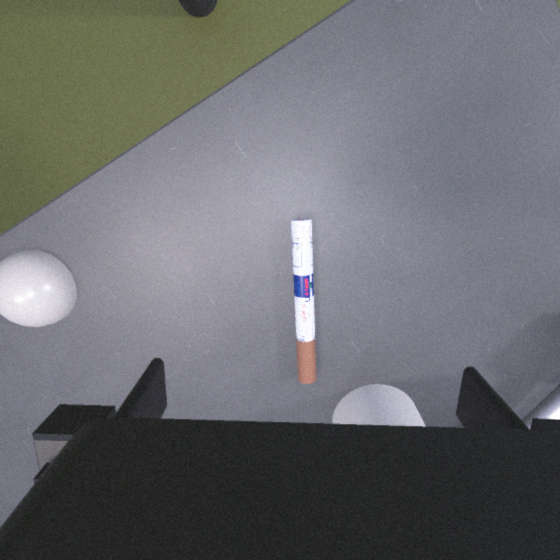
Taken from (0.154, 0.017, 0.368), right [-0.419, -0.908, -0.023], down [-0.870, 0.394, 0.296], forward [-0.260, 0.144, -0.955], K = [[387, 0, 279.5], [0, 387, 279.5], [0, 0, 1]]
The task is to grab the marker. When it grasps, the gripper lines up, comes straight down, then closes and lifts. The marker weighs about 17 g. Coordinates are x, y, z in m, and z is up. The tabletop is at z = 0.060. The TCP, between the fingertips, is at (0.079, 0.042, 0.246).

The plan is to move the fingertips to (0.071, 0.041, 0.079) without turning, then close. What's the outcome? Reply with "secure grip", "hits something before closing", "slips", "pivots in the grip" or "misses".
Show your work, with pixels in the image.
Open fingertips: (237, 273) and (373, 276)
Their height above the table: 0.019 m
Way in: clear.
Between the pads: nothing. They close 0.002 m short of it.
Answer: misses

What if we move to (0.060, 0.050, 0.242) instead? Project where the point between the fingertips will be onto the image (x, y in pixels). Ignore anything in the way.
(309, 428)

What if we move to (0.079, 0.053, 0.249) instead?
(281, 404)

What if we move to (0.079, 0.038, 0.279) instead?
(331, 450)

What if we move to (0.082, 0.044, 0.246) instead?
(302, 384)
